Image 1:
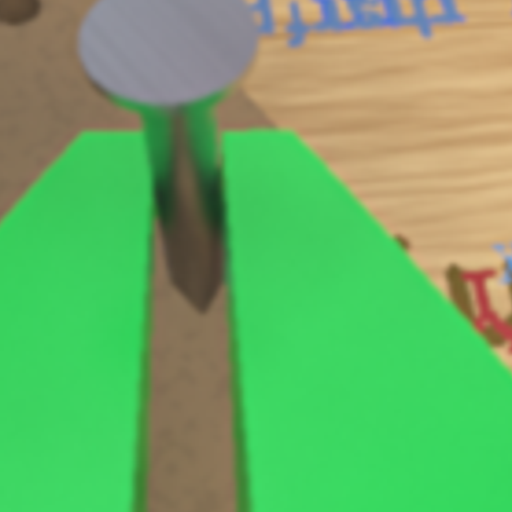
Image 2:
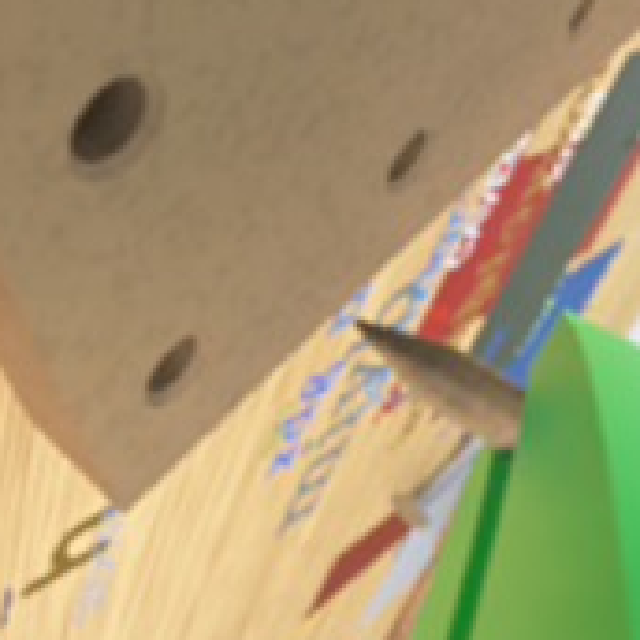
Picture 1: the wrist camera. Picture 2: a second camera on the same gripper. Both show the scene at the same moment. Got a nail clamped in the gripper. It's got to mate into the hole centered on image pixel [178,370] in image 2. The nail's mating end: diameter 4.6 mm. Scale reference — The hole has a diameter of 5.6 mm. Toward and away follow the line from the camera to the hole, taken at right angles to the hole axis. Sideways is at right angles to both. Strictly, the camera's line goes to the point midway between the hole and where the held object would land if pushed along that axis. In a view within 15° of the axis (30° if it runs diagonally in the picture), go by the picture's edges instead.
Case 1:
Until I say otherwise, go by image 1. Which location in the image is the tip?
[202, 311]
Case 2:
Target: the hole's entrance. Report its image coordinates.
[330, 389]
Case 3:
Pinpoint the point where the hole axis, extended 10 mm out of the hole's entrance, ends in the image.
[344, 346]
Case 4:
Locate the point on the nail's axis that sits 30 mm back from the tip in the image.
[172, 69]
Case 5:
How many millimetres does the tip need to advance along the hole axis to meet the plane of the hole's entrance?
9.9 mm
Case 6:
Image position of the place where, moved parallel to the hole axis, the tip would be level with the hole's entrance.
[202, 355]
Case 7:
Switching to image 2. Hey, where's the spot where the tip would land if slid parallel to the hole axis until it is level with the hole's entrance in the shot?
[256, 242]
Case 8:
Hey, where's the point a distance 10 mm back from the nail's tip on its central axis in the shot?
[474, 397]
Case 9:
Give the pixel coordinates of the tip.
[355, 321]
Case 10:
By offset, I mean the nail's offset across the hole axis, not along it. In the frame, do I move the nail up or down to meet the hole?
down
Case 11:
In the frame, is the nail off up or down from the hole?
up
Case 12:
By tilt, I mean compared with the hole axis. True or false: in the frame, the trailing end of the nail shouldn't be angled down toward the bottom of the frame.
False
